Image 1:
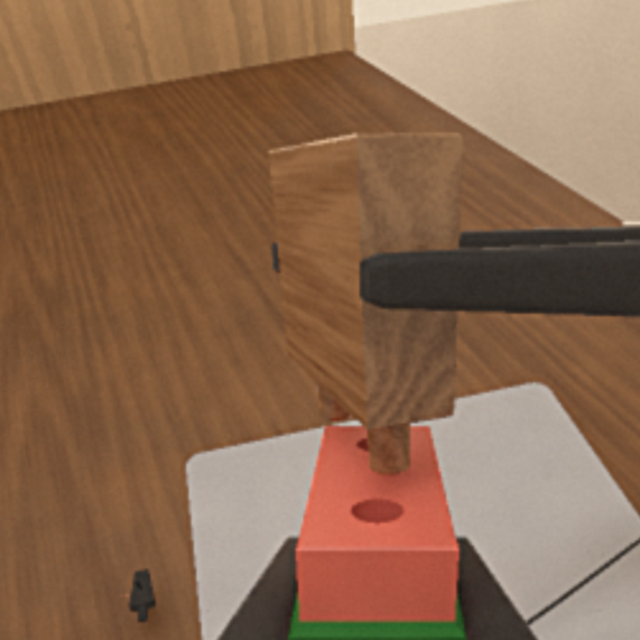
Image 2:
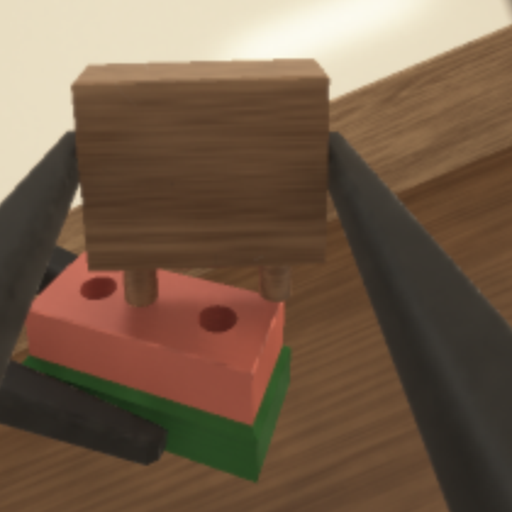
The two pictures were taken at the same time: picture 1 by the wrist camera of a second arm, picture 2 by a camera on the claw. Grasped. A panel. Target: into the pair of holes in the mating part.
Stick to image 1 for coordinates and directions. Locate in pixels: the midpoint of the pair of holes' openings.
[377, 473]

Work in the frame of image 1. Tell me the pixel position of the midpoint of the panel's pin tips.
[360, 438]

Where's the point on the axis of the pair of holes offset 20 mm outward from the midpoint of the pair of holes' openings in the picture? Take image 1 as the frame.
[377, 351]

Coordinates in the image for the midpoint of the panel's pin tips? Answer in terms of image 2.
[208, 296]

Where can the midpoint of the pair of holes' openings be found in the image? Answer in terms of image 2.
[155, 302]

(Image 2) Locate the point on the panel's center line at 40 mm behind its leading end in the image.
[202, 102]

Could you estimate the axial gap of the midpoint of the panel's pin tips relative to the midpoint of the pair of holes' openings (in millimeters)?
2.1 mm

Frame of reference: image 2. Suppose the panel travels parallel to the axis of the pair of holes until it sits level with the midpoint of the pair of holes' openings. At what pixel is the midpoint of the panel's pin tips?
[208, 305]

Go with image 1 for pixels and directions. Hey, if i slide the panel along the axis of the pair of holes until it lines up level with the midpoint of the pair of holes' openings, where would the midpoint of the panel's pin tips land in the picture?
[360, 450]

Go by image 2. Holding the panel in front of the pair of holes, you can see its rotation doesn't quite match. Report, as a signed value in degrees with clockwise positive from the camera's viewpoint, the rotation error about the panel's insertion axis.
-22 degrees

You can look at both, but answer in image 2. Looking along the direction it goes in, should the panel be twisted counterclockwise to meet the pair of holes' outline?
No.

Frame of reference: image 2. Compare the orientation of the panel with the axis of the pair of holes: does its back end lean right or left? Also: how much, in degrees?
left, 1 degree

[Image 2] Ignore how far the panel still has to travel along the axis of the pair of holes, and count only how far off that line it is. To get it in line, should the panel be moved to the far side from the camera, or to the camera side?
To the far side from the camera, 1.7 mm.

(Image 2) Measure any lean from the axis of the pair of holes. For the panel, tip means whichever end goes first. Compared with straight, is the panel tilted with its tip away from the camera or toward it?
It's tilted with its tip toward the camera.

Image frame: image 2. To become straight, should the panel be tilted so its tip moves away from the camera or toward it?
It should be tilted so its tip moves away from the camera.

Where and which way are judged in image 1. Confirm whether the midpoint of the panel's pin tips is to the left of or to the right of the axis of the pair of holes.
left

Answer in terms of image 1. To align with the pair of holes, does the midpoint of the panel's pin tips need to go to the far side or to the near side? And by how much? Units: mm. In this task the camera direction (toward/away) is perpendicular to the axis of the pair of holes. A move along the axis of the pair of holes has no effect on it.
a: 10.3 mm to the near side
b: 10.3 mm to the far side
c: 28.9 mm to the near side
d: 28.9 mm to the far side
a
